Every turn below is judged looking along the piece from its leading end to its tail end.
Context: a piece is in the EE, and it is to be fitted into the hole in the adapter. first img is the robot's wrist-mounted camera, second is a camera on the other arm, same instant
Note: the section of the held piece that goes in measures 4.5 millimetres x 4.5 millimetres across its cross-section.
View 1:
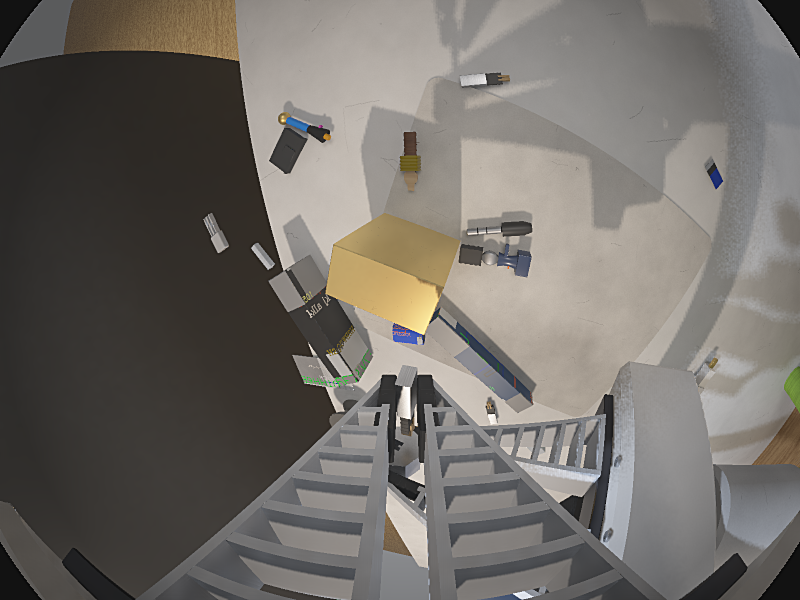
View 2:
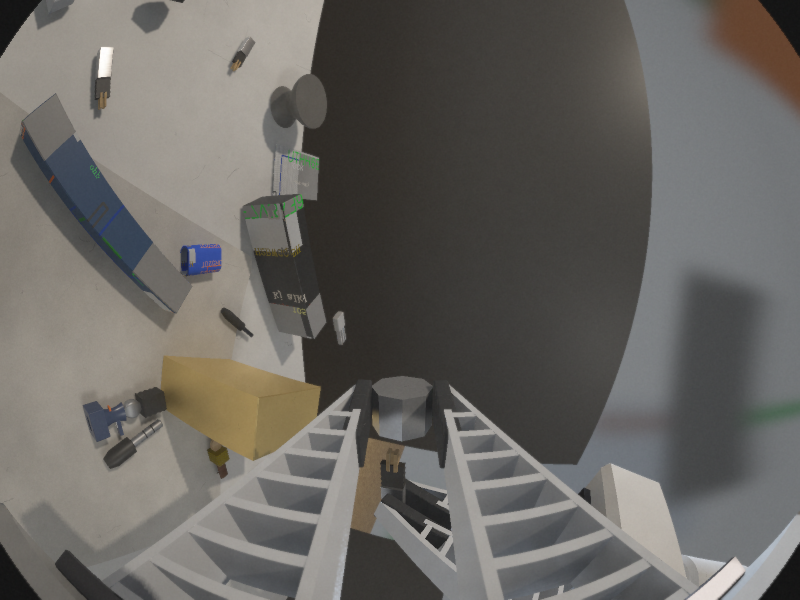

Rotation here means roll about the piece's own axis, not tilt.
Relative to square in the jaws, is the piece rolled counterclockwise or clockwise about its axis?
counterclockwise
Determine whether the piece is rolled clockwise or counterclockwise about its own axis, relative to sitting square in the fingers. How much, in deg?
counterclockwise, 16°
